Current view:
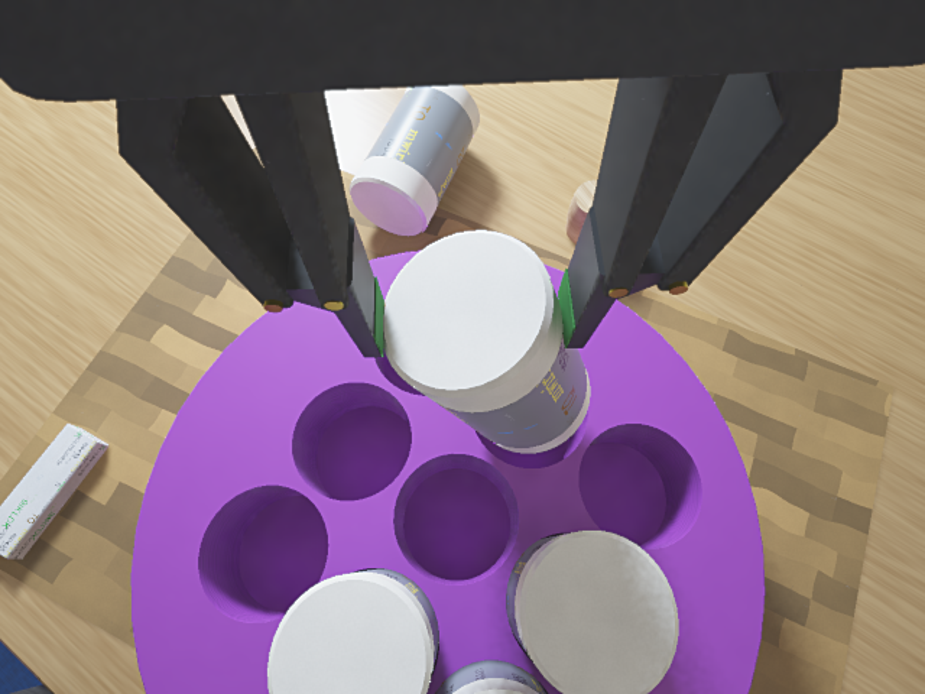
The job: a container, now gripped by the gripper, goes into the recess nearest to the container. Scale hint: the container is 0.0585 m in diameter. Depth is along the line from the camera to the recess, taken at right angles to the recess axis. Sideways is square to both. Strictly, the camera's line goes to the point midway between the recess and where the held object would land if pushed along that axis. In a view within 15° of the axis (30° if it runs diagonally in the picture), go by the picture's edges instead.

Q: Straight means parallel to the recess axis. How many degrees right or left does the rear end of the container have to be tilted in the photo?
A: 17° right.

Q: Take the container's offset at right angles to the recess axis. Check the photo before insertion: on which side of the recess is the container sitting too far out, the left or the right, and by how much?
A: The left, 3.2 mm

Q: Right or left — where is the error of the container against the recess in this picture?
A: Left

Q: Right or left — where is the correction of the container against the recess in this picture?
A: Right

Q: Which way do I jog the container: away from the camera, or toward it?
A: toward

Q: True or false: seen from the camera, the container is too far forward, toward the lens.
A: False

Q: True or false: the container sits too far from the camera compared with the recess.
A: True
